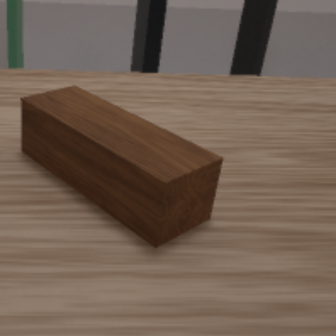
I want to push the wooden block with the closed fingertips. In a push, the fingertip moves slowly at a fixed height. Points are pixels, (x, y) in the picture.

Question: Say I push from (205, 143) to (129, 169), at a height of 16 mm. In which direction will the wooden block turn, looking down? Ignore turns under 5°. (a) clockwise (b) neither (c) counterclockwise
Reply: a
